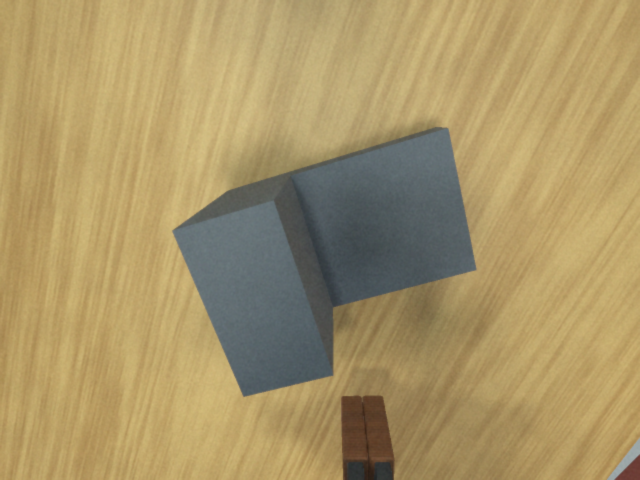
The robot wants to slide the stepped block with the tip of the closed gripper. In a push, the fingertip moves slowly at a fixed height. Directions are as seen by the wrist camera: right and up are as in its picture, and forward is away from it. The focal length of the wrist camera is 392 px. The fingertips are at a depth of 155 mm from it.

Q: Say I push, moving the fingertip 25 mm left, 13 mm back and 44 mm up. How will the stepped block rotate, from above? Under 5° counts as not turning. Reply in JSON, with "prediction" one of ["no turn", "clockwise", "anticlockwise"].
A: {"prediction": "clockwise"}

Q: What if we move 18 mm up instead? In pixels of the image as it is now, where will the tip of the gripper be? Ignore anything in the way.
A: (362, 362)

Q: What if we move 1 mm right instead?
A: (364, 408)

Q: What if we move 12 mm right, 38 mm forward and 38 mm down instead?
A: (377, 452)
